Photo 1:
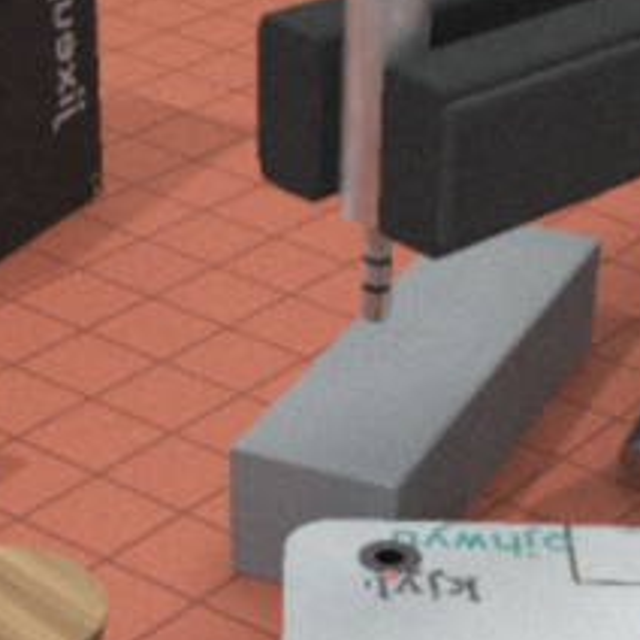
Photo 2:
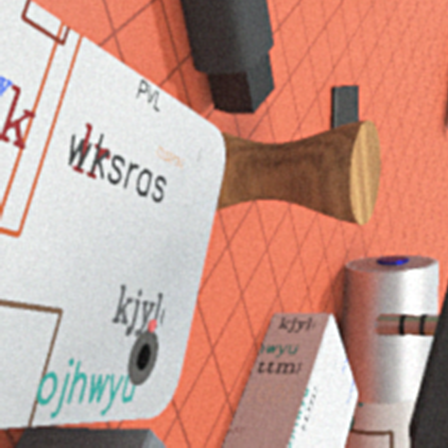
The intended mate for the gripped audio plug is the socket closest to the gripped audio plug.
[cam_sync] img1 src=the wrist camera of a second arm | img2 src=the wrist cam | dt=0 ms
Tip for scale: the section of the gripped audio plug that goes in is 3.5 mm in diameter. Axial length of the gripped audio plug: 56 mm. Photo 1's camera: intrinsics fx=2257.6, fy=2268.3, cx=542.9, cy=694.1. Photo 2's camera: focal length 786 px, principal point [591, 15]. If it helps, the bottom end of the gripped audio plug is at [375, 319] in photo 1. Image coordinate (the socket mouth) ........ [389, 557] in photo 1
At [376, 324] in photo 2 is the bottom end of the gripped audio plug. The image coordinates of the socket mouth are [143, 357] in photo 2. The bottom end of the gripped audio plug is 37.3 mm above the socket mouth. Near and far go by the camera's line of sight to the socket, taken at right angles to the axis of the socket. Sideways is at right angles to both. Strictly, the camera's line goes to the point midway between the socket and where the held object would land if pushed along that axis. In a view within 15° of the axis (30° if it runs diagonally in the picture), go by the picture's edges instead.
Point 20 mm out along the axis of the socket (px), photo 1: [396, 424]
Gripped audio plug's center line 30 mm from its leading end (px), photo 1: [384, 78]
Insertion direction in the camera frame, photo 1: [-0.08, 0.81, 0.58]
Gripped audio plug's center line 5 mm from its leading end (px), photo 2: [405, 325]
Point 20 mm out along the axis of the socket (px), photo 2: [263, 358]
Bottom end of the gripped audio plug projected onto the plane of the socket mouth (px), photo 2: [161, 322]
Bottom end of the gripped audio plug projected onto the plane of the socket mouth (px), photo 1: [365, 579]
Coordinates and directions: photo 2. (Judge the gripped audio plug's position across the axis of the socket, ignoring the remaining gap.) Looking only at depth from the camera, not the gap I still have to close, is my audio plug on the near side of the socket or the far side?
It's on the far side.
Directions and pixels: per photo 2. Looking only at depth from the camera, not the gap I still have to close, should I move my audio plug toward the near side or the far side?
Toward the near side.
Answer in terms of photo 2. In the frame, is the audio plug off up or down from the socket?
up
